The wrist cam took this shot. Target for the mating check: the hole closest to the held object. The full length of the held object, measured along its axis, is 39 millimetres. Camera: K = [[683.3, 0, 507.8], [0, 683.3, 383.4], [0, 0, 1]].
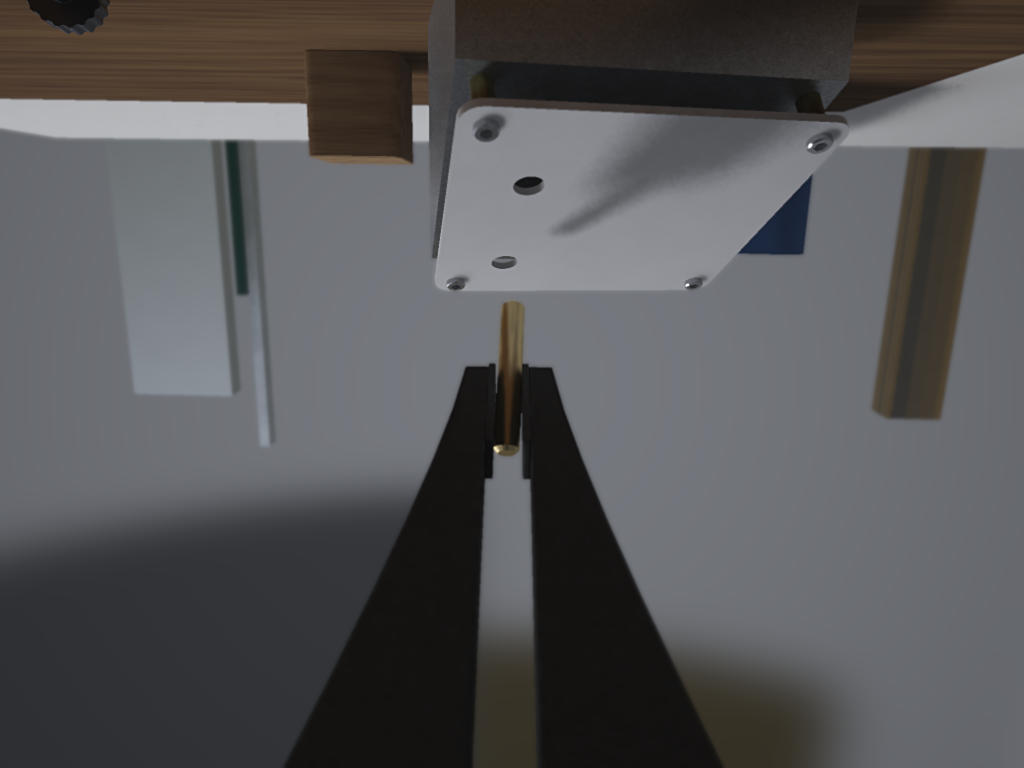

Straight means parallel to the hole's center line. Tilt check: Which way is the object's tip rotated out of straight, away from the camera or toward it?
The tip is rotated 7.9° away from the camera.

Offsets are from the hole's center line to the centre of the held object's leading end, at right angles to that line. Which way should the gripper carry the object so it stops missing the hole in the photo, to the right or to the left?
It should carry it to the left.

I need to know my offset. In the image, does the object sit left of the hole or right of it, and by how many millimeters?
Right of it, 1.1 mm

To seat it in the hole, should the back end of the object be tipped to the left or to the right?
right

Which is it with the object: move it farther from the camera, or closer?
Move it farther from the camera, 3.6 mm.
